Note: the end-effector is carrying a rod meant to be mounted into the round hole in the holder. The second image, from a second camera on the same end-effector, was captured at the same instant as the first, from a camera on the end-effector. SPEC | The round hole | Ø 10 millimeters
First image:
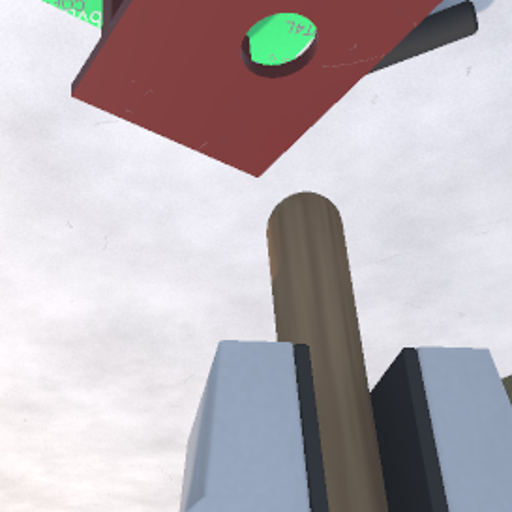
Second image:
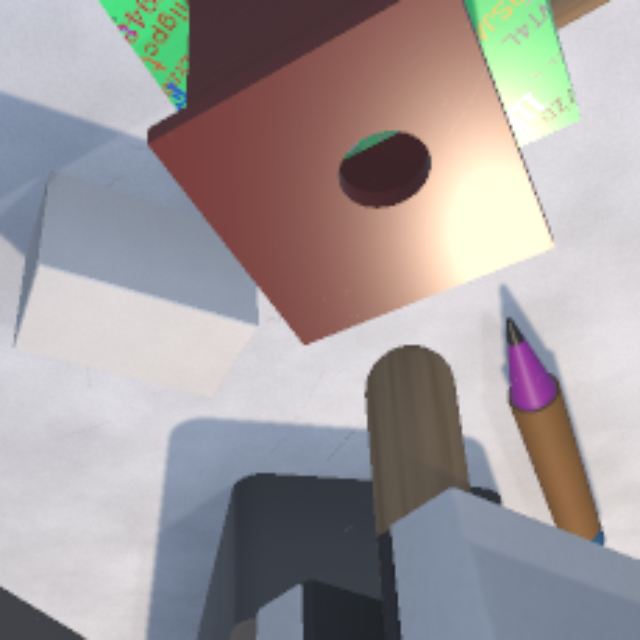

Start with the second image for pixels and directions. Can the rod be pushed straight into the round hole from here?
Yes. It's lined up and straight, so slide it straight in.
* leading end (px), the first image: (300, 201)
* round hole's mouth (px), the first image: (279, 47)
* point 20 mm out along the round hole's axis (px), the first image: (293, 160)
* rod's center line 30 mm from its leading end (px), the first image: (331, 440)
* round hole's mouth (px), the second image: (384, 171)
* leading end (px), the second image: (405, 356)
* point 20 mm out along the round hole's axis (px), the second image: (399, 307)
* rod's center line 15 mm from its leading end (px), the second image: (420, 487)
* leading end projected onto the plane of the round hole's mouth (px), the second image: (384, 169)
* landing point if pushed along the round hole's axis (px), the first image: (280, 46)
